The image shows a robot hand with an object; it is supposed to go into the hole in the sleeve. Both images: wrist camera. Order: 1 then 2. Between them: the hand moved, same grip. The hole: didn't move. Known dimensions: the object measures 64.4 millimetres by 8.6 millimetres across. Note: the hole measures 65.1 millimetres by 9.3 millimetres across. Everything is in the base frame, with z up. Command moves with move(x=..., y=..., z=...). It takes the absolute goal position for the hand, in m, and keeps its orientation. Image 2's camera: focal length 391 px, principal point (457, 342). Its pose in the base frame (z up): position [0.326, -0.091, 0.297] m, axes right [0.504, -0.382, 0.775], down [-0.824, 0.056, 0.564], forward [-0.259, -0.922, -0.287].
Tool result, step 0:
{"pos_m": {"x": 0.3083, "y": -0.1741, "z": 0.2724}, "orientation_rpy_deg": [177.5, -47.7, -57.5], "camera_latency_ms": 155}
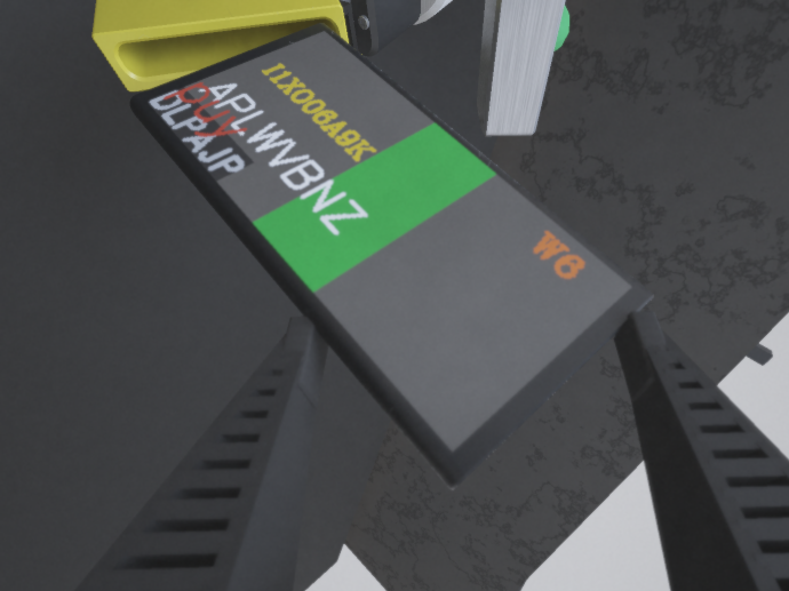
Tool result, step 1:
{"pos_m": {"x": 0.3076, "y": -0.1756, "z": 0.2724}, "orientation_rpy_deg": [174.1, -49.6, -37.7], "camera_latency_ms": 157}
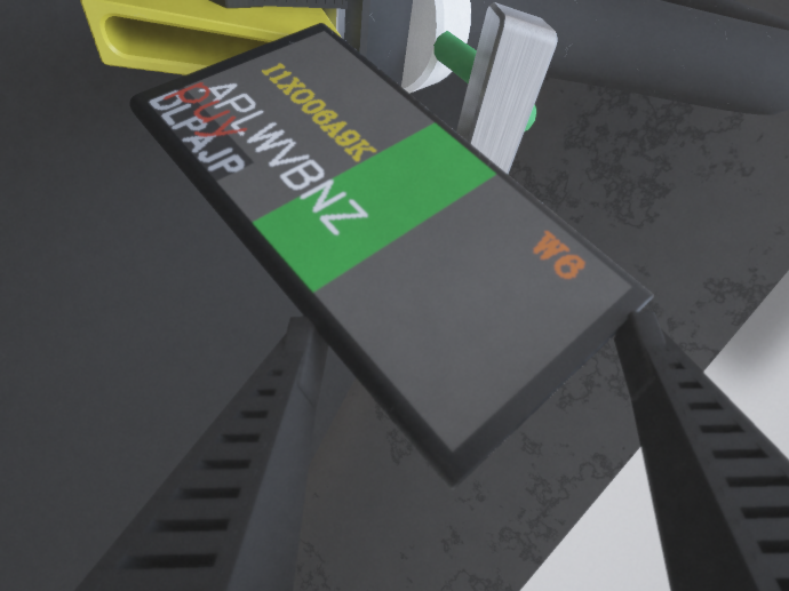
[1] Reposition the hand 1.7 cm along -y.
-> move(x=0.3076, y=-0.1926, z=0.2724)
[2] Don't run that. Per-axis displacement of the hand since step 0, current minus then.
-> {"x": -0.0007, "y": -0.0015, "z": 0.0000}
